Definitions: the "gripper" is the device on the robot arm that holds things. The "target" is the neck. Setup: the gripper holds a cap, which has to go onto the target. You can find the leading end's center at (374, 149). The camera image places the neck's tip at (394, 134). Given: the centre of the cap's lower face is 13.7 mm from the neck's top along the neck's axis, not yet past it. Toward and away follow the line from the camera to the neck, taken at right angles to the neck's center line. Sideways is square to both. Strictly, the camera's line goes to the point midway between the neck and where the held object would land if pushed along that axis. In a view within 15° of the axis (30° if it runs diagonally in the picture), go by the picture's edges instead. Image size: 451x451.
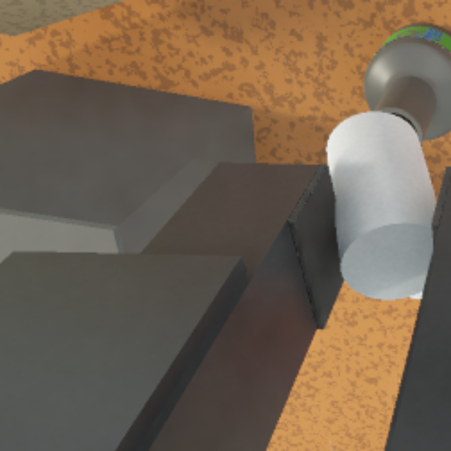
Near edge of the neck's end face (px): (406, 112)
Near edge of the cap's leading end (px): (393, 114)
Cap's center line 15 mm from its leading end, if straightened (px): (350, 192)
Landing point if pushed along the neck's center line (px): (391, 118)
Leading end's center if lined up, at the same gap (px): (377, 166)

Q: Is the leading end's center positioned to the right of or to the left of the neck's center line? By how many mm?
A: Left, 1.7 mm

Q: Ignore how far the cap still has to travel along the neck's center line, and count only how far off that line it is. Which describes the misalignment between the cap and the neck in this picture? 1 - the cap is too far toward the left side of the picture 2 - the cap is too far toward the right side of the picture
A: 1

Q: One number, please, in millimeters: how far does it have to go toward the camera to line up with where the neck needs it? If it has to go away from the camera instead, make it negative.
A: -2.6 mm

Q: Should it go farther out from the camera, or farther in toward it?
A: Farther out from the camera, 2.6 mm.

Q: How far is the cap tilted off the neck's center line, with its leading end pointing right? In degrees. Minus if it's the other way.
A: -22

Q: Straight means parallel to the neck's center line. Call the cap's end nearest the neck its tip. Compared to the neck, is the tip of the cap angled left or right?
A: Left.

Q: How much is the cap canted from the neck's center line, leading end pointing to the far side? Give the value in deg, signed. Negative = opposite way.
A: -1
